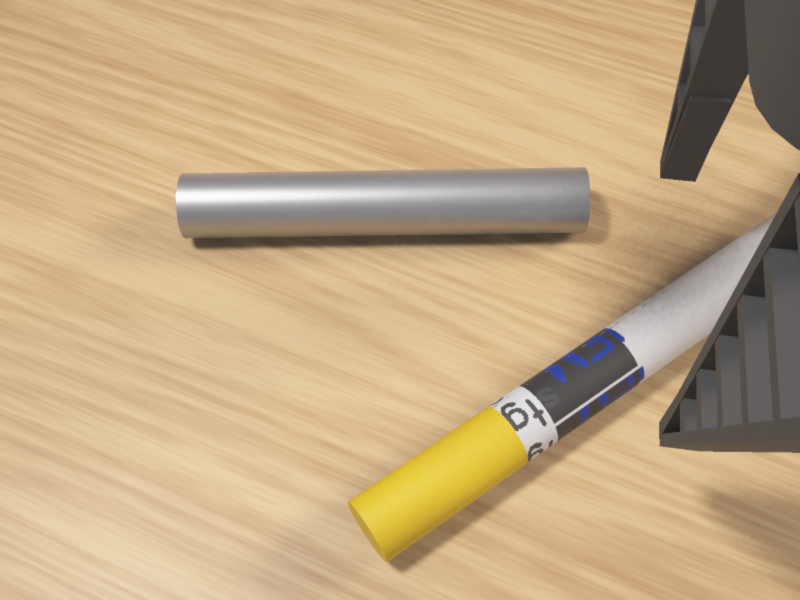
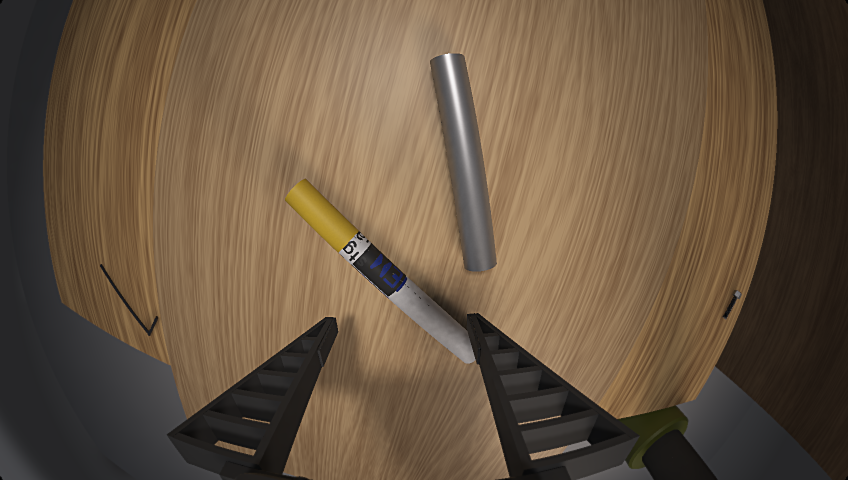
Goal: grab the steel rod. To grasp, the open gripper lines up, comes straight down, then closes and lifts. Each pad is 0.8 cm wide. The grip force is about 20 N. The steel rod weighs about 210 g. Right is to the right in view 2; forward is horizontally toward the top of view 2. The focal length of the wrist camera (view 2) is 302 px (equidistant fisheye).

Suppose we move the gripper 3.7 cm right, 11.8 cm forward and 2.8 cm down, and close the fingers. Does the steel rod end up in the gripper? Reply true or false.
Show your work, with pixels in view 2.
Open fingertips: [413, 78] and [532, 82]
Their height above the table: 0.8 cm
Way in: clear.
The fingers overlap it by 1.0 cm from their tips.
Width at the pads: 1.8 cm
Once gripped, the pads press on it head-on.
Weight: about 210 g
Center of mass: [466, 162], 4.5 cm horizontally from the middle of where it's gripped
The pads can hold that.
Answer: true

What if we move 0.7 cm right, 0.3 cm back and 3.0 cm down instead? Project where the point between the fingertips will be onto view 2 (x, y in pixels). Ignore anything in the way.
[415, 302]

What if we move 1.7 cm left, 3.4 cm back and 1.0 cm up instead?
[368, 390]

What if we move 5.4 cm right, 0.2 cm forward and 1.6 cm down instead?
[504, 302]

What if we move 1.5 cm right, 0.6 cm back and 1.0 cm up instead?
[433, 347]

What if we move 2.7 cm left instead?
[344, 323]

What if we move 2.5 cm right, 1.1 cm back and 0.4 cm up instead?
[454, 347]
